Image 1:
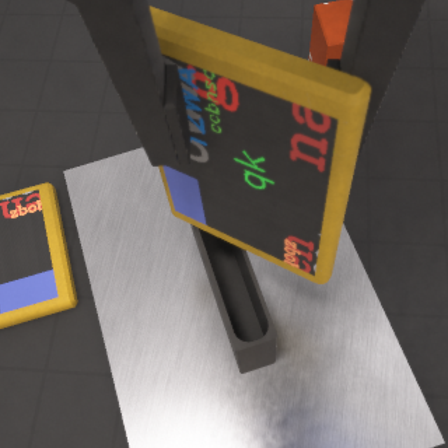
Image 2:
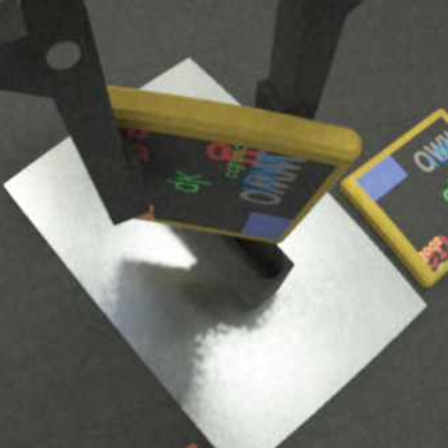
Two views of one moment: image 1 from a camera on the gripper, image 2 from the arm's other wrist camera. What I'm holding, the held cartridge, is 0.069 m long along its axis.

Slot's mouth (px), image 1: (225, 254)
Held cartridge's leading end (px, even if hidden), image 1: (248, 242)
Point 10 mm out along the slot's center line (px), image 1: (222, 239)
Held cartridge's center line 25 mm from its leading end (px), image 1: (244, 190)
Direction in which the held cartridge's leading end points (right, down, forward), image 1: [0.06, 0.45, 0.89]
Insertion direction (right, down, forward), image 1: [0.05, 0.36, 0.93]
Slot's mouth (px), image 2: (217, 206)
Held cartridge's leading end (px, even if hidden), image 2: (200, 220)
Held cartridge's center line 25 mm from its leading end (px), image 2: (207, 193)
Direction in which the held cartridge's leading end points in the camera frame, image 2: [-0.05, 0.11, 0.99]
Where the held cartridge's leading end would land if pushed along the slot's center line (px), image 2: (200, 222)
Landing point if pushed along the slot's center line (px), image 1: (248, 244)

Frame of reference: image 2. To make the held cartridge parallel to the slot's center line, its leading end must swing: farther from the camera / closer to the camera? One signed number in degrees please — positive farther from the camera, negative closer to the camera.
-5

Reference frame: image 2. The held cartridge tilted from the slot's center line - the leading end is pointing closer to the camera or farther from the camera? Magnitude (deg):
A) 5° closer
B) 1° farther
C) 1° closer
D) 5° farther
D

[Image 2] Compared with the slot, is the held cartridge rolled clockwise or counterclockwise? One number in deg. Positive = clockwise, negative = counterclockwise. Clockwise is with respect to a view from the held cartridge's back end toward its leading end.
-41

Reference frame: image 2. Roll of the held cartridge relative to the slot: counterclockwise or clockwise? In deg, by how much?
41° counterclockwise

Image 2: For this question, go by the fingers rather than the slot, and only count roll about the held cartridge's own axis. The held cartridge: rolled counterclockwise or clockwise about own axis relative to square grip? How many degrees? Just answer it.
31° clockwise

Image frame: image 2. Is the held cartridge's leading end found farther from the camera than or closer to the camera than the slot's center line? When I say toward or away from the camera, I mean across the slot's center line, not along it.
Closer

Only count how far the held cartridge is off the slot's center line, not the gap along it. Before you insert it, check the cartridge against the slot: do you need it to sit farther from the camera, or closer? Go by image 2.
Farther

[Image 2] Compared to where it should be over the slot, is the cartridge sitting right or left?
left

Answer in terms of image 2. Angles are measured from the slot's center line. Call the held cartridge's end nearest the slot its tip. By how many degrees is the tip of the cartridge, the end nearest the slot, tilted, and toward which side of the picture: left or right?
3° to the left

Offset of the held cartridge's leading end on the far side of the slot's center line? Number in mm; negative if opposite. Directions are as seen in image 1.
2.3

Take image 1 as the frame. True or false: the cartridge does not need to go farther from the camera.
True
